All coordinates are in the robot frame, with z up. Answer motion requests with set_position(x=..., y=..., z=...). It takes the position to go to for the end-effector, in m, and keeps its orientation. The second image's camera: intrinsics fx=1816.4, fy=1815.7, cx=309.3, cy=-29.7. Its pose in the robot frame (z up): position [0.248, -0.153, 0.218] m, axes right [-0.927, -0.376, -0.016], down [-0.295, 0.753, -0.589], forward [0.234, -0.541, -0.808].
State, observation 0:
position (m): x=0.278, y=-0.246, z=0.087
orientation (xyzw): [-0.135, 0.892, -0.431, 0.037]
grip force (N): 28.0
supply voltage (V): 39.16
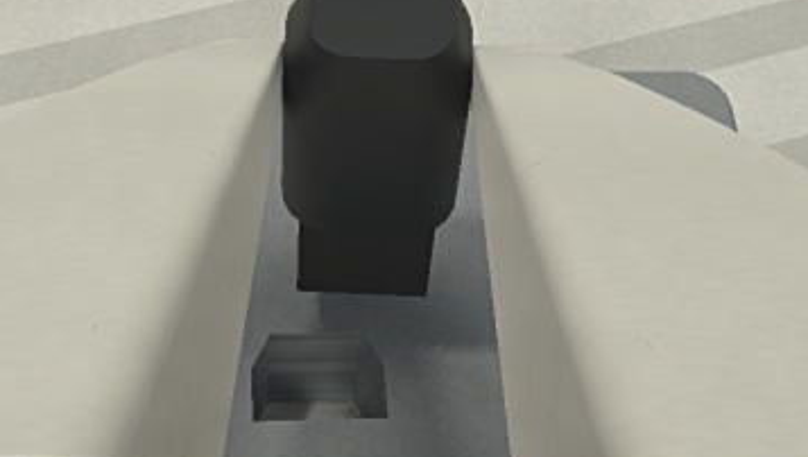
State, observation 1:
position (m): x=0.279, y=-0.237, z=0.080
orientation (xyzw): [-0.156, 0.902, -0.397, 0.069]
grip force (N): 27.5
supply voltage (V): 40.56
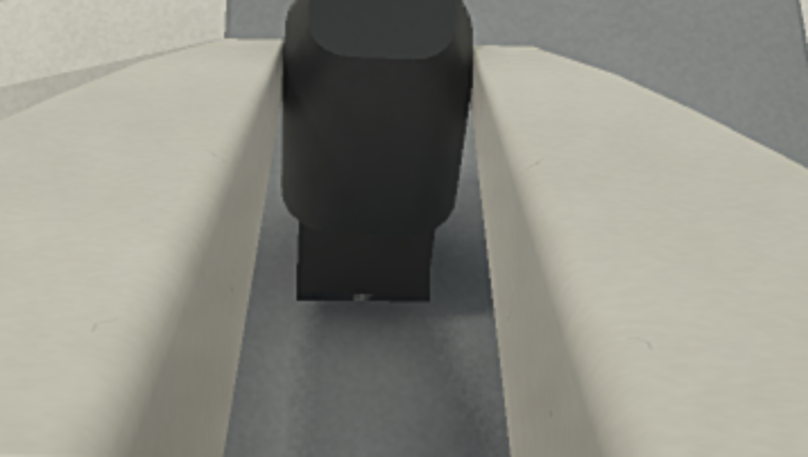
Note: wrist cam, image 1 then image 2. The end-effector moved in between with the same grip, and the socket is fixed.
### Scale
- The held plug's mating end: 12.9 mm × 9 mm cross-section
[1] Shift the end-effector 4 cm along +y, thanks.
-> set_position(x=0.279, y=-0.197, z=0.080)
